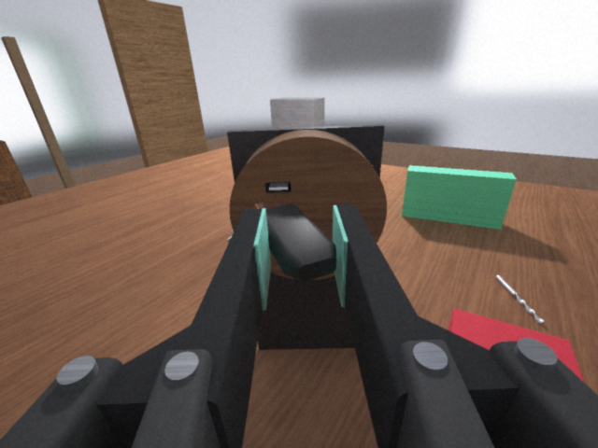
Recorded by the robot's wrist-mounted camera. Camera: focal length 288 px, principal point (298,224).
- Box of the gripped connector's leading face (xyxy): [254, 198, 281, 212]
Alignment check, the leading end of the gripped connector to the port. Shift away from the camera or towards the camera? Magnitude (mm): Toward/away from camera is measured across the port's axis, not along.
2.8 mm towards
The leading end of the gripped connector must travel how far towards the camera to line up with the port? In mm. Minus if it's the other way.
2.8
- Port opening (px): (278,187)
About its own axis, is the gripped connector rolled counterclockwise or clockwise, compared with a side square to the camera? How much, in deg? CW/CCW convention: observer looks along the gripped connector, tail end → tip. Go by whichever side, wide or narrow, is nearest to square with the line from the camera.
30° clockwise
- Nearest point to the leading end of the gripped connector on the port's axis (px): (275,201)
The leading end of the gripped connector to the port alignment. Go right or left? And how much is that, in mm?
2.5 mm right
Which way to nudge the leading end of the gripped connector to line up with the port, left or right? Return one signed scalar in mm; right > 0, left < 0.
2.5
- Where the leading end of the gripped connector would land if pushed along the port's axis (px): (272,191)
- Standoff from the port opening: 19.1 mm
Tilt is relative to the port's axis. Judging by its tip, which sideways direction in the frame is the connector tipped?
Left
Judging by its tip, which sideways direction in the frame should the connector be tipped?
Right
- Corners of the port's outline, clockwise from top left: (265,183), (290,182), (290,191), (266,192)
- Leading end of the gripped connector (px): (268,205)
